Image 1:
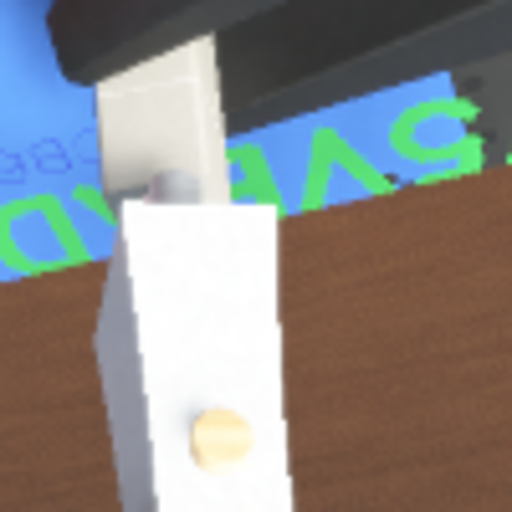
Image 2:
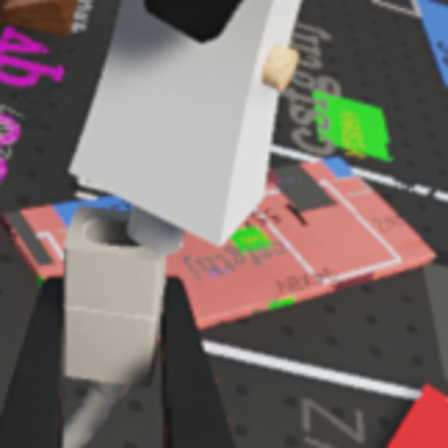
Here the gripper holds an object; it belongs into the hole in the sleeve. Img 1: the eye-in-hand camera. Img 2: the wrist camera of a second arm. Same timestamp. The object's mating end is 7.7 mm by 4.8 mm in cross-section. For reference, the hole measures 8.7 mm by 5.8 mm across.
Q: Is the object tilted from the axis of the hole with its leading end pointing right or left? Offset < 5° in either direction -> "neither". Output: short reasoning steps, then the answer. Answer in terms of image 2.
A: Leading end at (154, 238)
20 mm back along its center line: (184, 112)
If it were straight, that would be at (163, 107)
The difference has a component of 21.3 px right
At about 8.28 px/mm, that's 21.3 / 8.28 = 2.6 mm
Its tail end leans asin(2.6 / 20) = 7° that way, so its leading end points left
So: Left

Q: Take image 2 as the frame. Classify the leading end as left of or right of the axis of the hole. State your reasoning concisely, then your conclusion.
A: Leading end at (154, 238), hole at (117, 231)
Gap along the axis ≈ 0.6 mm
Pushed straight in, it lands at (154, 242)
Its miss has a component of 37.1 px right
Scale that way ≈ 7.51 px/mm
Offset = 37.1 / 7.51 = 4.9 mm
So: Right

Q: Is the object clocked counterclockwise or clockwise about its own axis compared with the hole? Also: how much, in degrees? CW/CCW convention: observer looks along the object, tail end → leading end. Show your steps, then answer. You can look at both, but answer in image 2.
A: Across its leading end, its midline runs from (130, 226) to (179, 251)
Matched to the hole, that would run from (126, 232) to (182, 245)
So it's rolled about 21° clockwise
So: 21° clockwise

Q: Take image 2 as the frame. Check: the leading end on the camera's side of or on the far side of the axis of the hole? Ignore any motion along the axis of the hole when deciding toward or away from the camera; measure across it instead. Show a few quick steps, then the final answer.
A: Image 2: leading end at (154, 238), hole at (117, 231)
Image 1: leading end at (172, 193), hole at (170, 215)
Let g be the gap along the axis, d the offset away from image 2's camera, and s the offset to the right in image 2
s ≈ 4.9 mm
In image 2 it looks -0.7 mm out along the axis: 0.8 g + 0.6 d - 0.01 s = -0.7
In image 1 it looks 0.4 mm across the axis (right is positive): -0.96 d - 0.29 s = 0.4
Solving: g = 0.6 mm, d = -1.9 mm
So: Camera's side

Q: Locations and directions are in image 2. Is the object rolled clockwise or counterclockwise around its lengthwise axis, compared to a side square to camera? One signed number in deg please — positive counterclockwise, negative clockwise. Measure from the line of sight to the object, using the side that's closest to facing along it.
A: -21
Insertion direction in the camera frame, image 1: [-0.10, -0.90, 0.42]
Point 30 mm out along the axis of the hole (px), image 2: (126, 27)
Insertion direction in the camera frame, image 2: [-0.03, 0.84, 0.55]
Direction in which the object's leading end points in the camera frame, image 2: [-0.16, 0.80, 0.58]
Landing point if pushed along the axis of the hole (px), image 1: (171, 188)
